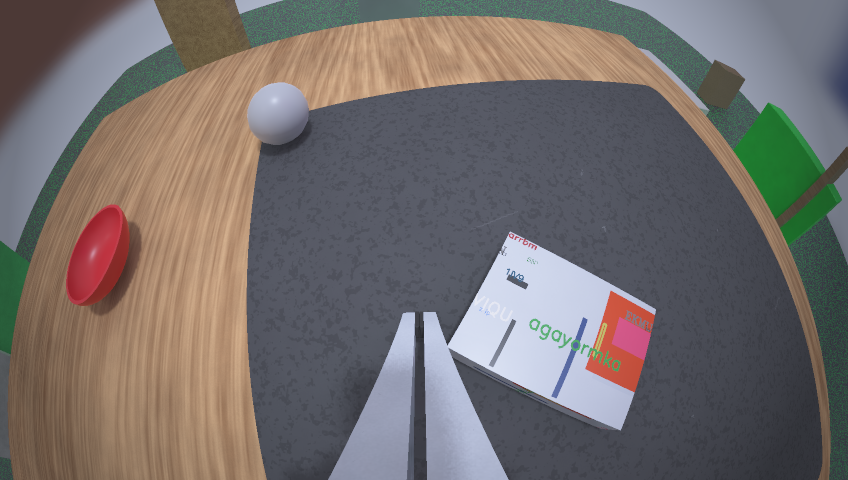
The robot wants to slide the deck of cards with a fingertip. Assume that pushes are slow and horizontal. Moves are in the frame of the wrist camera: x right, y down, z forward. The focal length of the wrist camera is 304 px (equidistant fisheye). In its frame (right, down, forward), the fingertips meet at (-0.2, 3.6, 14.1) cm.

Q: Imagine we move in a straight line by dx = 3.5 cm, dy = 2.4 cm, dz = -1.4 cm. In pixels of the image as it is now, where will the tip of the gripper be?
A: (496, 371)

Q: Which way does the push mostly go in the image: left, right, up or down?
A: right

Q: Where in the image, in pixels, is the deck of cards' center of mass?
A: (561, 333)

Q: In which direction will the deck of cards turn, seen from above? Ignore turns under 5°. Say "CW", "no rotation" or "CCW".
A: CCW
